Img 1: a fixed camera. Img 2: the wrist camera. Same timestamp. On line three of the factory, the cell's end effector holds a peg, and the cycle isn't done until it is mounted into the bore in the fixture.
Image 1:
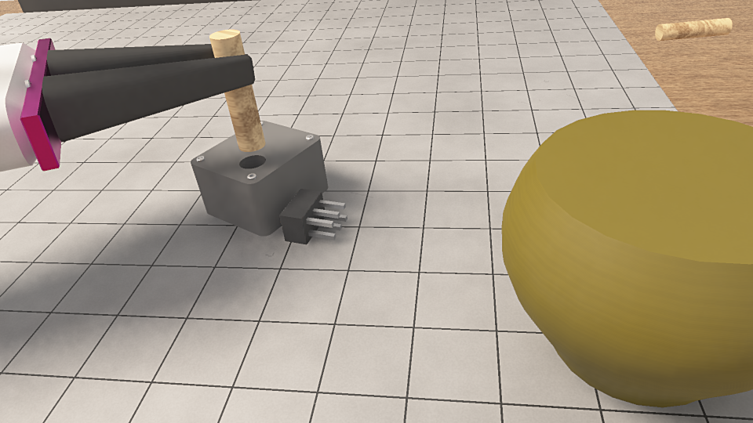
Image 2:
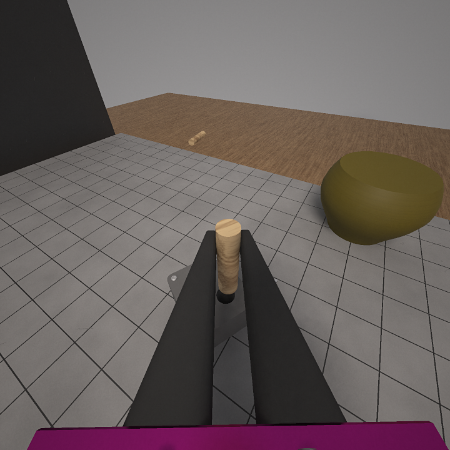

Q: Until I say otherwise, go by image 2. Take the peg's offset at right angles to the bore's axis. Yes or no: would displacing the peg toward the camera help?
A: Yes

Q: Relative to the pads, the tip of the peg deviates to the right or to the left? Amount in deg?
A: 0.0°

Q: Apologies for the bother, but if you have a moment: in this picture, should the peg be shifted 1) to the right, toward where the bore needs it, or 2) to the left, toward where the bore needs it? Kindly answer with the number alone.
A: 2

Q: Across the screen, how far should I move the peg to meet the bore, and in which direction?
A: 2 mm to the left

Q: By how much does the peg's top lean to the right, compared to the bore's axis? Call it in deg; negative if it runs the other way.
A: 0.0
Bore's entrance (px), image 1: (252, 161)
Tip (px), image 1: (252, 145)
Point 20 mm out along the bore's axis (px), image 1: (244, 128)
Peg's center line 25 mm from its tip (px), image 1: (241, 101)
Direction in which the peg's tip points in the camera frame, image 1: [0.08, 0.81, 0.58]
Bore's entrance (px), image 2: (225, 294)
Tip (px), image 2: (228, 285)
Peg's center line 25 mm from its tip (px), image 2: (228, 264)
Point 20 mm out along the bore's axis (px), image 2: (225, 280)
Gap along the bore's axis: 10 mm
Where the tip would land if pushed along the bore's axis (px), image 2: (228, 292)
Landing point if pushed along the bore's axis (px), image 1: (256, 162)

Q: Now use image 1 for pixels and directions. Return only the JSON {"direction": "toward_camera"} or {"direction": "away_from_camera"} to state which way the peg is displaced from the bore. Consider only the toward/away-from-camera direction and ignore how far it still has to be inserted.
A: {"direction": "toward_camera"}
